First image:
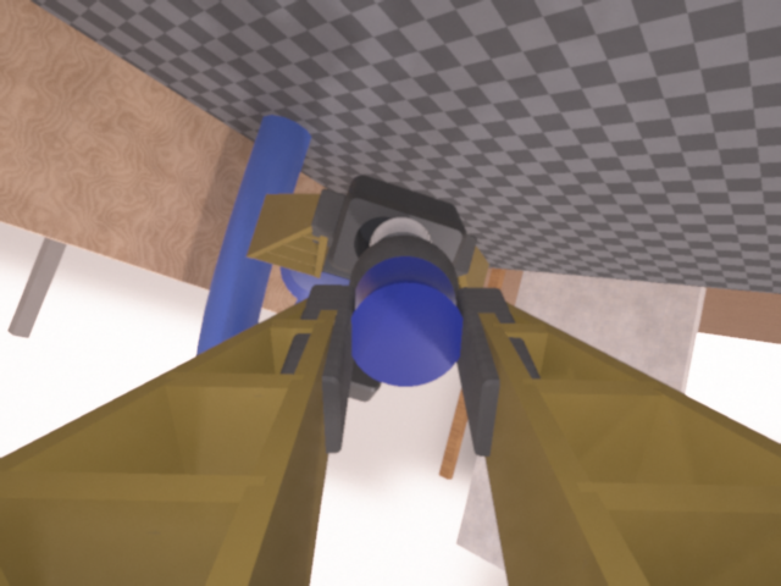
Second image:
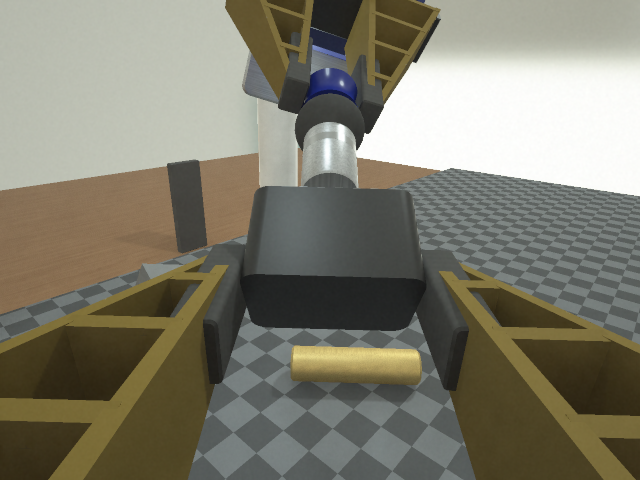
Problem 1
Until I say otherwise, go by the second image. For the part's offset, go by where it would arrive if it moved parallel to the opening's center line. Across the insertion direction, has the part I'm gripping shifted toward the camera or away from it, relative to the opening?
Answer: It has shifted away from the camera.

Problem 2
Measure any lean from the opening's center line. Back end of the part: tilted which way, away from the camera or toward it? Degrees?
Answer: Away from the camera, 2°

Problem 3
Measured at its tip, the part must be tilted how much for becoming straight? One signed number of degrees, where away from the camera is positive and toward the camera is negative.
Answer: +2°

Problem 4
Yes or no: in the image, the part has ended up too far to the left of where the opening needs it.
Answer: No
